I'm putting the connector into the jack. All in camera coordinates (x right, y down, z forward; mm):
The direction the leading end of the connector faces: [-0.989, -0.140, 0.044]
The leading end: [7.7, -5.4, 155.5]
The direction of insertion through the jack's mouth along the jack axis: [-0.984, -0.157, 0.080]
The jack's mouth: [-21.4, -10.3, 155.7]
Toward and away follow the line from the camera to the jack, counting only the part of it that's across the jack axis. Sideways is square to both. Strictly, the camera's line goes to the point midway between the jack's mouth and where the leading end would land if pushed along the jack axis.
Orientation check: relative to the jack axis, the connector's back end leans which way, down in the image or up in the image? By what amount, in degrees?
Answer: up, 1 degree
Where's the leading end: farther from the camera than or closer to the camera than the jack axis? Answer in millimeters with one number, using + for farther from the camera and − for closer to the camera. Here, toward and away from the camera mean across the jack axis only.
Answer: 2.2
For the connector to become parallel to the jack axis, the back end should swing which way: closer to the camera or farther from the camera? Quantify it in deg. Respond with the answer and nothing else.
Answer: closer, 2 degrees
